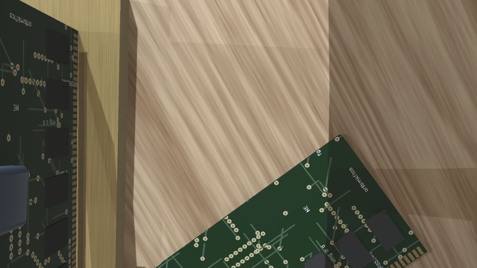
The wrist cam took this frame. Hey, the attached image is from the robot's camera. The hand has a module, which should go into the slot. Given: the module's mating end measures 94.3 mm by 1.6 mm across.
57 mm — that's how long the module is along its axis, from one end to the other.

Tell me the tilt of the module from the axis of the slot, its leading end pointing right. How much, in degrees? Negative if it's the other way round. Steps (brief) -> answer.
Leading end at (74, 173)
30 mm back along its center line: (33, 185)
If it were straight, that would be at (36, 202)
The difference has a component of 1.9 px left
At about 3.69 px/mm, that's 1.9 / 3.69 = 0.5 mm
Its tail end leans asin(0.5 / 30) = 1° that way, so its leading end points right
Answer: 1
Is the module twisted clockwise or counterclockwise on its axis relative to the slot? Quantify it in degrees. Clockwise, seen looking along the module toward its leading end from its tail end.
Counterclockwise, 3 degrees
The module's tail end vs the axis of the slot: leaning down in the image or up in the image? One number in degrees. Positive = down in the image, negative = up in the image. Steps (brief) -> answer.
Leading end at (74, 173)
30 mm back along its center line: (33, 185)
If it were straight, that would be at (36, 202)
The difference has a component of 16.9 px up in the image
At about 3.57 px/mm, that's 16.9 / 3.57 = 4.7 mm
Its tail end leans asin(4.7 / 30) = 9° that way, so its leading end points down in the image
Answer: -9
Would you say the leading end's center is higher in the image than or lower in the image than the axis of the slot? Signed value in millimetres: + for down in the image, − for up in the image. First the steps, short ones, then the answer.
Leading end at (74, 173), slot at (81, 190)
Gap along the axis ≈ 7.6 mm
Pushed straight in, it lands at (82, 167)
Its miss has a component of 22.5 px up in the image
Scale that way ≈ 2.77 px/mm
Offset = 22.5 / 2.77 = 8.1 mm
Answer: -8.1
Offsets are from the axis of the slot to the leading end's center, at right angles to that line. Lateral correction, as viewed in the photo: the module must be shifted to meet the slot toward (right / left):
Left
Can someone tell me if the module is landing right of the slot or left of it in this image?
It's landing right of it.
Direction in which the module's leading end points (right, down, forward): [0.03, -0.02, 1.00]
